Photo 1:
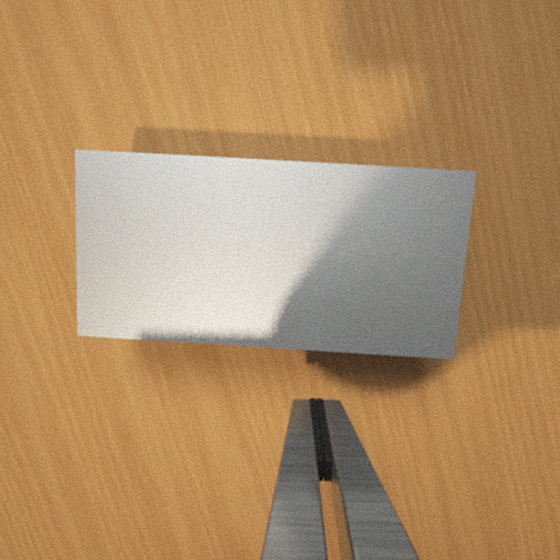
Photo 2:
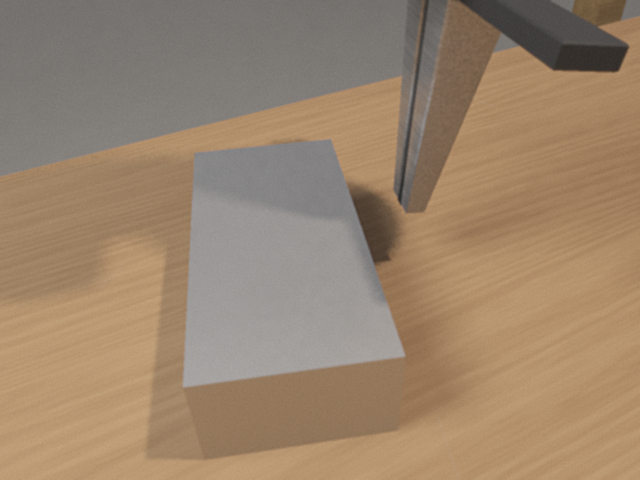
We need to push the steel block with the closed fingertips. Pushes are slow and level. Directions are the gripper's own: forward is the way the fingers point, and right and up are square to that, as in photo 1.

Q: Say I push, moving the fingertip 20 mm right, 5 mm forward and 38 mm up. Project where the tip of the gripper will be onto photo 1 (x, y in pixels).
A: (380, 294)

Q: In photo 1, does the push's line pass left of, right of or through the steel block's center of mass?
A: Right of it

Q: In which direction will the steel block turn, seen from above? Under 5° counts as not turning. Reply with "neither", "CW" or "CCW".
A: CCW

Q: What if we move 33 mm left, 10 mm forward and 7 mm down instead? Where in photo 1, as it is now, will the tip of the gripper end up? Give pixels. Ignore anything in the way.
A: (224, 405)

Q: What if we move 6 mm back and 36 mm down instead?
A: (313, 509)

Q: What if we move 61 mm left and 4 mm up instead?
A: (134, 391)

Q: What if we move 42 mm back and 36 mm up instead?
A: (338, 375)
